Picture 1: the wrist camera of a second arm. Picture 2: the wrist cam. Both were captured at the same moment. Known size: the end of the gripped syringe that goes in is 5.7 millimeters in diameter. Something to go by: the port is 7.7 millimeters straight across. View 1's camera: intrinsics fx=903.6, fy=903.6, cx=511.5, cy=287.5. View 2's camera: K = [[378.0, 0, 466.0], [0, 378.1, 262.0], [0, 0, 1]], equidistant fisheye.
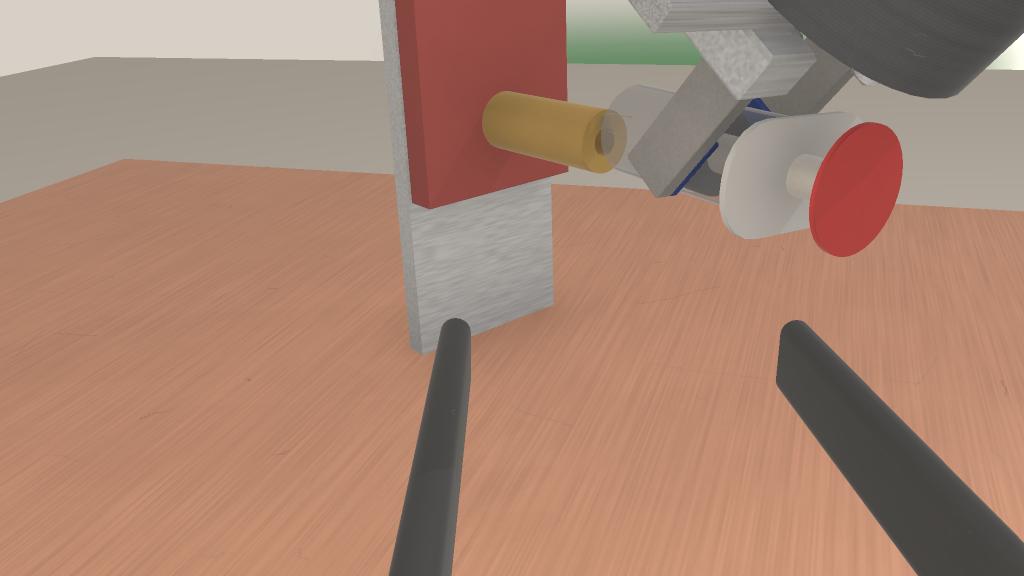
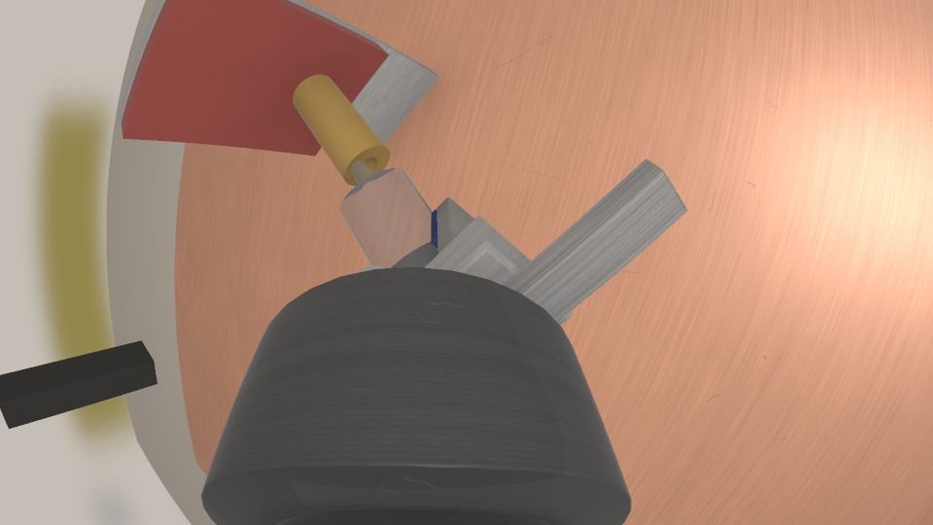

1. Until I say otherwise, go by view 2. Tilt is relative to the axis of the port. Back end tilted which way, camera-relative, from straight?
Away from the camera.

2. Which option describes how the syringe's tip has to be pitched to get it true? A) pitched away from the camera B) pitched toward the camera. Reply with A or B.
A

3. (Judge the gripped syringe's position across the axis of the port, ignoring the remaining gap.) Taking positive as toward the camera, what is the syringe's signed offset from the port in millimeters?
+5 mm

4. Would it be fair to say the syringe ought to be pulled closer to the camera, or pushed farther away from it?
pushed

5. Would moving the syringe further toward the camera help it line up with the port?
No

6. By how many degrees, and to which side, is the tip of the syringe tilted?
4° to the right

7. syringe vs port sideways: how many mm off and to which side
3 mm, left
